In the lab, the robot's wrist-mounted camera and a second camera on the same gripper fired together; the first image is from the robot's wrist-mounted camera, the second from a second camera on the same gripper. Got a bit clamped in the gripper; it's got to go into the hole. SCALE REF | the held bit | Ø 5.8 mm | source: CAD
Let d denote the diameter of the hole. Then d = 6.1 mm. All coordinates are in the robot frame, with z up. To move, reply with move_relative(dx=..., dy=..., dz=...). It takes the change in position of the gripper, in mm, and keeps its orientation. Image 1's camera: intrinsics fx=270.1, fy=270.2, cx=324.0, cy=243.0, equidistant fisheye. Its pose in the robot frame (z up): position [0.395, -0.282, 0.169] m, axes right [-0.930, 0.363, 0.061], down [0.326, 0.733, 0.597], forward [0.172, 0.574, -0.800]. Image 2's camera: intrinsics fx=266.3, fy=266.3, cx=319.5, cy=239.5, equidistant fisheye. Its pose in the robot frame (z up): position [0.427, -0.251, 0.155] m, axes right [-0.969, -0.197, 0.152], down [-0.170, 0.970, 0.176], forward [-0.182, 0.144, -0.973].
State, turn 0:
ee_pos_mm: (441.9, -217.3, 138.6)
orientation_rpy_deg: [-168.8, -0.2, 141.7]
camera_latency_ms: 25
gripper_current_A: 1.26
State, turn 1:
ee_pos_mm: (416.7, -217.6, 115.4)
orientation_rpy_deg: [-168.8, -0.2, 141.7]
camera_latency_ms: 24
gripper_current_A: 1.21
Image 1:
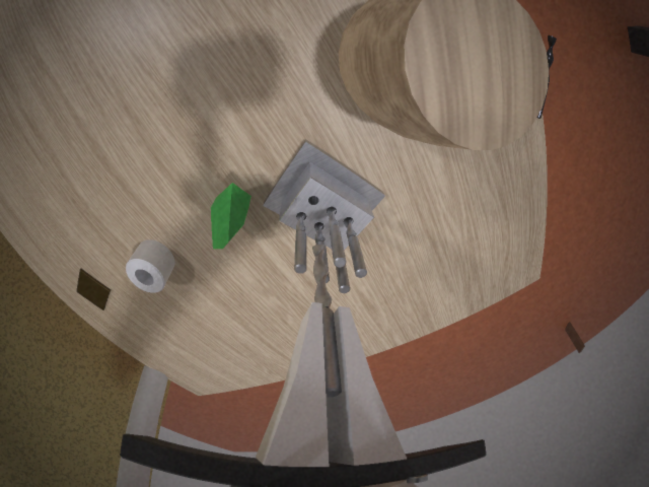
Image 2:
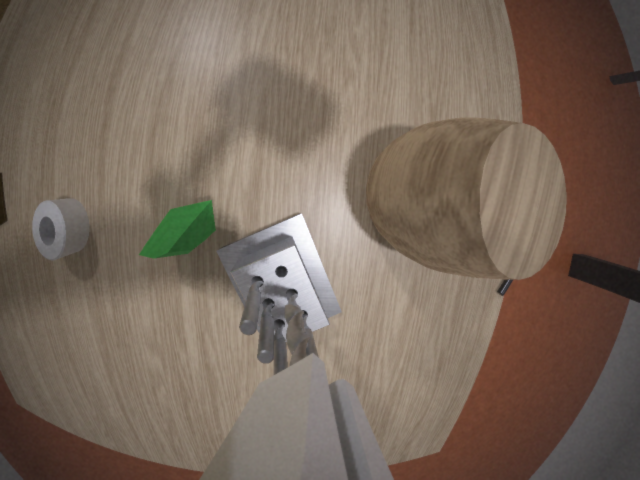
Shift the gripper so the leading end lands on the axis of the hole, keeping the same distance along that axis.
move_relative(dx=2.5, dy=3.3, dz=0.0)

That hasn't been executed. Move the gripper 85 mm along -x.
move_relative(dx=-85.0, dy=0.0, dz=0.0)

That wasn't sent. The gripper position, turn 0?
(441.9, -217.3, 138.6)

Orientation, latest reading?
[-168.8, -0.2, 141.7]
